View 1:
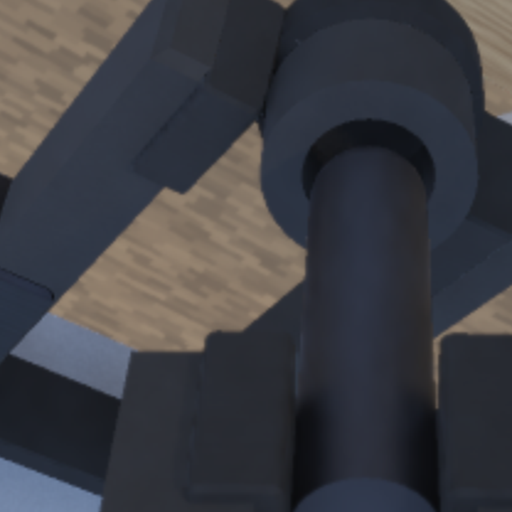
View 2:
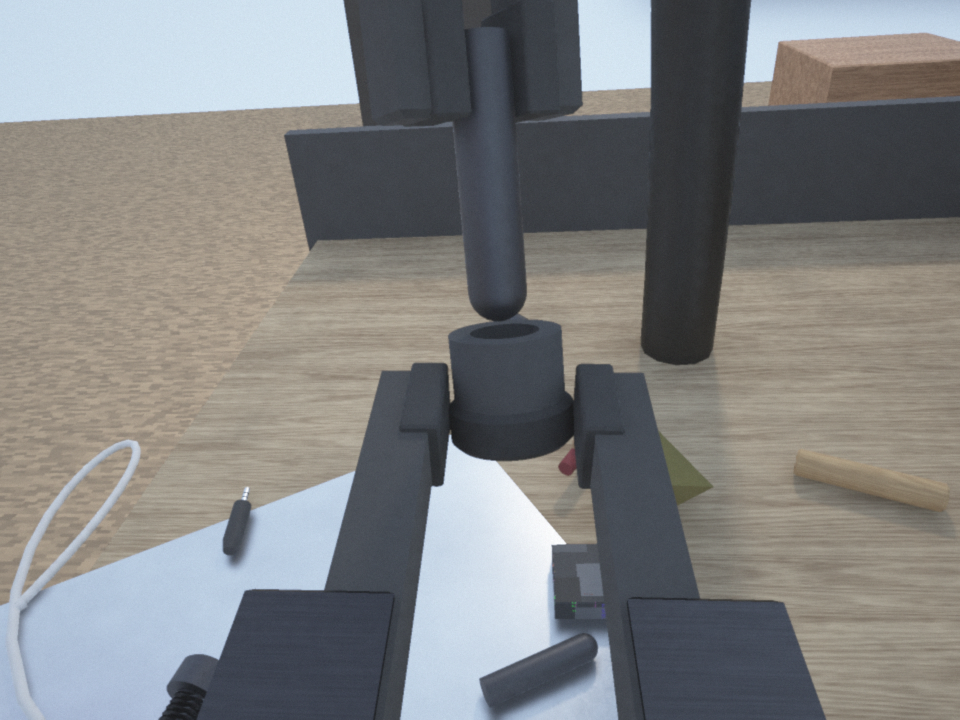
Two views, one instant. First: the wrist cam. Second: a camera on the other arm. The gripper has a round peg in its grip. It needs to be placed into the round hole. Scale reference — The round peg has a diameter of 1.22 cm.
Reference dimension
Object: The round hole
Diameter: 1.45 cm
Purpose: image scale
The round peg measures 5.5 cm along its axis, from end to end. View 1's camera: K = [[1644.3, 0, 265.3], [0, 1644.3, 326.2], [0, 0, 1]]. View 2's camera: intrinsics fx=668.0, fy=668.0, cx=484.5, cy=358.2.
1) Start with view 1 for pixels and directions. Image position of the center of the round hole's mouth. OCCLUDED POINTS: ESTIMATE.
(368, 177)
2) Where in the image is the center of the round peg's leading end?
(368, 174)
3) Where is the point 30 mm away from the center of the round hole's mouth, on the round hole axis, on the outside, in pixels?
(366, 346)
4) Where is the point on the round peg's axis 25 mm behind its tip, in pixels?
(367, 313)
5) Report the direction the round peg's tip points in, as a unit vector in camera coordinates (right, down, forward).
[0.06, -0.60, 0.80]
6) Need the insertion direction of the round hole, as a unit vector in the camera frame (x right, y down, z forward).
[0.06, -0.60, 0.80]
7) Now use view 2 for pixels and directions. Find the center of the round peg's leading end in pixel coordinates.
(499, 320)
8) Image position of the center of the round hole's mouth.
(504, 331)
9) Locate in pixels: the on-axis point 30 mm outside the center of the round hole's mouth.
(492, 181)
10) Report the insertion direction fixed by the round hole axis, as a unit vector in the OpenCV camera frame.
[0.08, 0.97, 0.25]
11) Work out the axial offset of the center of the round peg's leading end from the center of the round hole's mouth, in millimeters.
2.0
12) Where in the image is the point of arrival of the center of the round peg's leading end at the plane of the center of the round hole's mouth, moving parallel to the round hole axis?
(500, 329)
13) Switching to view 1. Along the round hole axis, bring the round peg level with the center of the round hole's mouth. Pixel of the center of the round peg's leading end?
(368, 164)
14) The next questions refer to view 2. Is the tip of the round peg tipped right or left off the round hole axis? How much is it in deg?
0°
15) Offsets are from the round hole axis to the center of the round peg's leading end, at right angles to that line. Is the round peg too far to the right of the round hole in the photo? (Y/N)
N
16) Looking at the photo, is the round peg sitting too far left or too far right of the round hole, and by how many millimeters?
Too far left, 0.8 mm
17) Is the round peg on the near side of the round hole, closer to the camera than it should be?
No
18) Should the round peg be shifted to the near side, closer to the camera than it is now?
Yes
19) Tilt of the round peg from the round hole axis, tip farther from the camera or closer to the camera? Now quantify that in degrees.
0°
